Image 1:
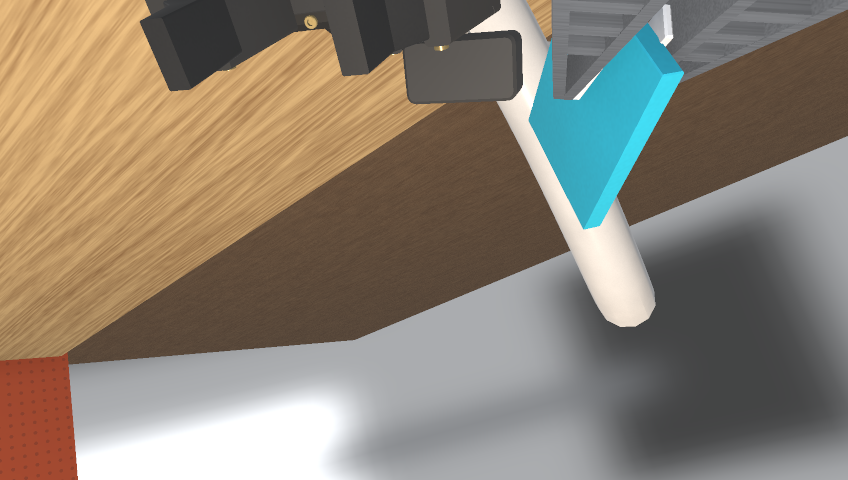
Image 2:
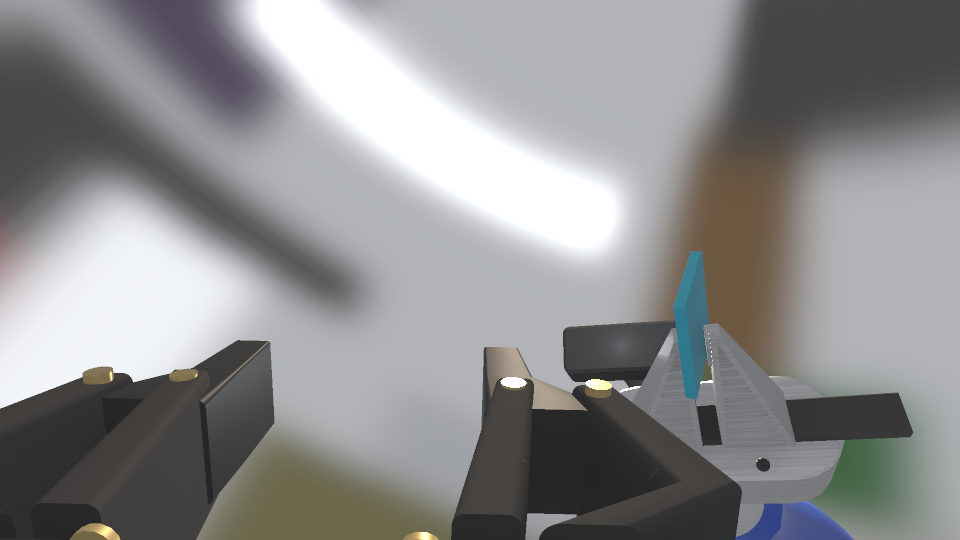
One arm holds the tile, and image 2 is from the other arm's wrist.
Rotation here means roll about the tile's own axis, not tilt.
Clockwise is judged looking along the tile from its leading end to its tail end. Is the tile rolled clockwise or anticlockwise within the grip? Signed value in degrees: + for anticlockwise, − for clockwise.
-15
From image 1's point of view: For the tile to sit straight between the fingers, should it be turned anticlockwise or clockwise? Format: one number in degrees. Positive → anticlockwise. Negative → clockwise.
-15
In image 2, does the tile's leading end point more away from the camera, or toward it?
Toward
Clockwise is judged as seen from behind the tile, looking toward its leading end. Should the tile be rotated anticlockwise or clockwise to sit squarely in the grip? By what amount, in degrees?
Clockwise, 15°
